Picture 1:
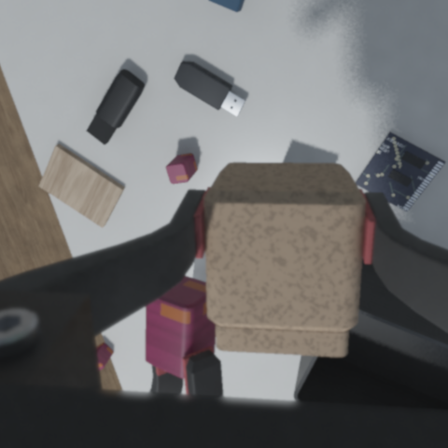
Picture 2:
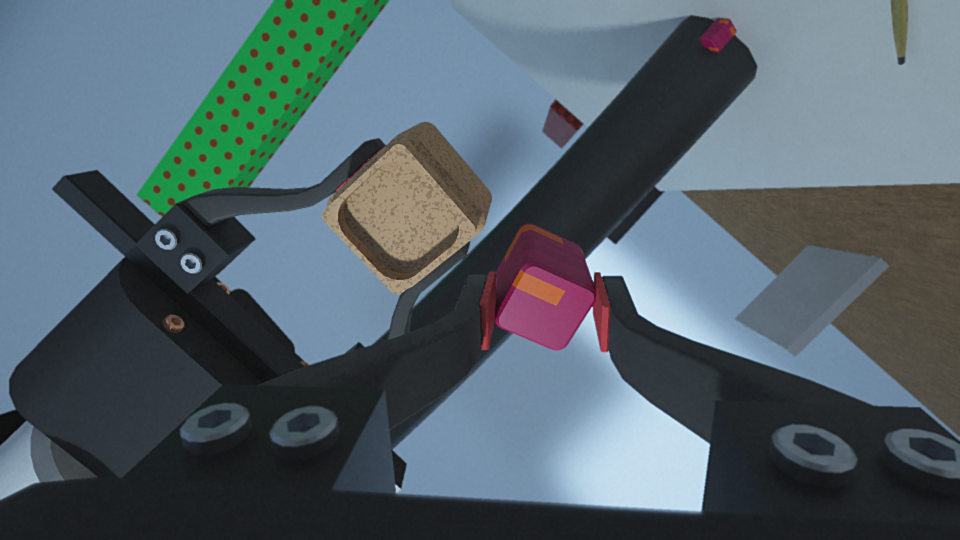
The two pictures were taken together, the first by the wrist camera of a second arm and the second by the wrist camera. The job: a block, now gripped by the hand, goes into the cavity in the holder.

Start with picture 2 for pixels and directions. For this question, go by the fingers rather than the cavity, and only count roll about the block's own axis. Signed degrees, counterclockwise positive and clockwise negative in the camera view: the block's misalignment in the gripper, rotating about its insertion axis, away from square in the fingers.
-27.8°
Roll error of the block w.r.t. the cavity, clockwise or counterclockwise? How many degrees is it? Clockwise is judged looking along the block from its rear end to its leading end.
Counterclockwise, 24.1°
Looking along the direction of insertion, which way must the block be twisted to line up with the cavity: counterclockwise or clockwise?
clockwise
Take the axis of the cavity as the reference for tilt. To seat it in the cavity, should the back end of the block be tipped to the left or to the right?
left
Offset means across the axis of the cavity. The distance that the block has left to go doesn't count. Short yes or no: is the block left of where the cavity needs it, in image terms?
No
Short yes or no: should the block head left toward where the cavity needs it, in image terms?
Yes
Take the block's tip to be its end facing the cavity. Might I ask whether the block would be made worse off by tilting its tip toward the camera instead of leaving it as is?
Yes
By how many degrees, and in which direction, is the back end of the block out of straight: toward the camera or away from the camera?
2.3°, away from the camera
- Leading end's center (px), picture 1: [183, 288]
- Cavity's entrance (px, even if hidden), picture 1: [281, 320]
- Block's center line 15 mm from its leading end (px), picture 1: [181, 341]
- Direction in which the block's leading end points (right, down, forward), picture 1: [0.06, -0.96, -0.27]
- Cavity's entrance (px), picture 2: [398, 223]
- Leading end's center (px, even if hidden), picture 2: [538, 262]
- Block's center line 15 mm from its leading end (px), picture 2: [543, 295]
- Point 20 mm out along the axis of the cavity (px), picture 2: [371, 255]
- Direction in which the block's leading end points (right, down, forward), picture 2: [0.04, -0.42, 0.91]
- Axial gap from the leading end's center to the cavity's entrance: 3 mm
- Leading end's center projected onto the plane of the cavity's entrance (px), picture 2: [538, 257]
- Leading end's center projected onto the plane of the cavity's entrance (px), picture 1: [182, 278]
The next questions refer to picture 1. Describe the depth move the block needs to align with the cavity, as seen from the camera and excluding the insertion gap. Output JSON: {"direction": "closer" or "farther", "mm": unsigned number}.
{"direction": "closer", "mm": 21}
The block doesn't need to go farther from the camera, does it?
No, it doesn't.
